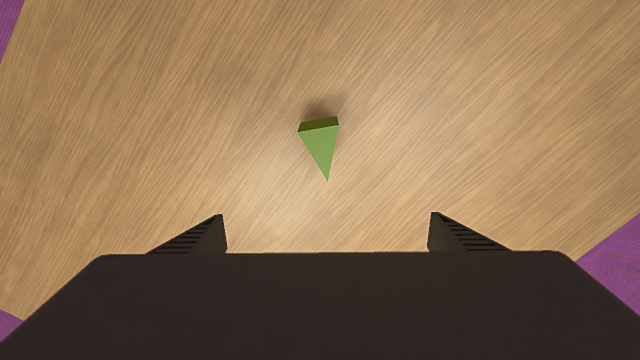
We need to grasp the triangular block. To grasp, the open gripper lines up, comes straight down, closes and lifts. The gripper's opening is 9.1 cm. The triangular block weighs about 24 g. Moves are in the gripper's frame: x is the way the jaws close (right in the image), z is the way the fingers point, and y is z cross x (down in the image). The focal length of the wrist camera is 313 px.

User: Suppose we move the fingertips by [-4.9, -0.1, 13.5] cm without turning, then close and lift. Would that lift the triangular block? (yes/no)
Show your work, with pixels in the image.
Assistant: Open fingertips: [214, 147] and [320, 146]
Their height above the table: 1.8 cm
Way in: a finger hits the triangular block at [323, 163].
Answer: no
